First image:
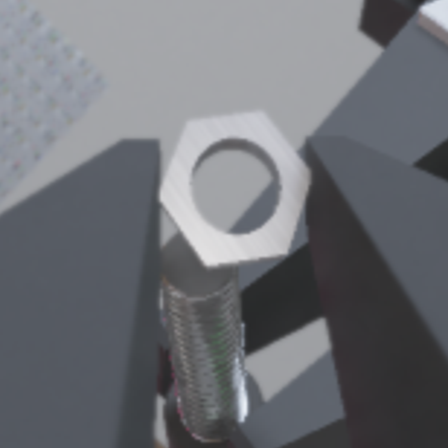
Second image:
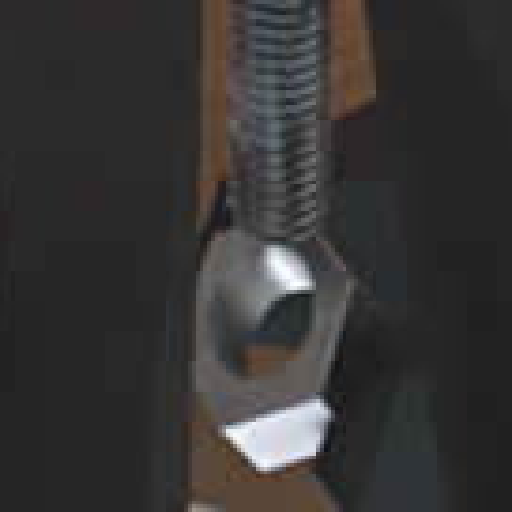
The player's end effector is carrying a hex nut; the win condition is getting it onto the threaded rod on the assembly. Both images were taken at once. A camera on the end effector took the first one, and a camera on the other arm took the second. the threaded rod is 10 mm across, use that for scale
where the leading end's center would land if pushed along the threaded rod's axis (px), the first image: (234,215)
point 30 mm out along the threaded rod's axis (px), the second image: (276,450)
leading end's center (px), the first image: (233,195)
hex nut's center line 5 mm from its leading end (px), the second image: (283,335)
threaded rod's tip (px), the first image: (197,259)
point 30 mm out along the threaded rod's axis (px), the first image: (177,87)

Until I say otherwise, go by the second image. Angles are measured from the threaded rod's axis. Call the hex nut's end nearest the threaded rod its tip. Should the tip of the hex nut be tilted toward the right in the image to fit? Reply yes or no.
yes

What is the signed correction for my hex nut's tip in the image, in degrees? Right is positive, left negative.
25°

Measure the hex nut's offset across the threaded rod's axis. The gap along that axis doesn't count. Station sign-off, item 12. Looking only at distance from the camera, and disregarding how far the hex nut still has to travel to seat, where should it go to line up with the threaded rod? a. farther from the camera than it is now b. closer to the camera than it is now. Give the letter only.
a

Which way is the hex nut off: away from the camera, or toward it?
toward

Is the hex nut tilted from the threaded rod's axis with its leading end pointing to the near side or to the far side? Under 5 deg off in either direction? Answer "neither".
near side
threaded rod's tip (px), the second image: (278,204)
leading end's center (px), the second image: (261,310)
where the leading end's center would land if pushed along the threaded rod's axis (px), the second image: (261,273)

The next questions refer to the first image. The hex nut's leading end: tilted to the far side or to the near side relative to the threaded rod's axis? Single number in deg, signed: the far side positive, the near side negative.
30

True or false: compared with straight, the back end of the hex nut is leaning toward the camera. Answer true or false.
true
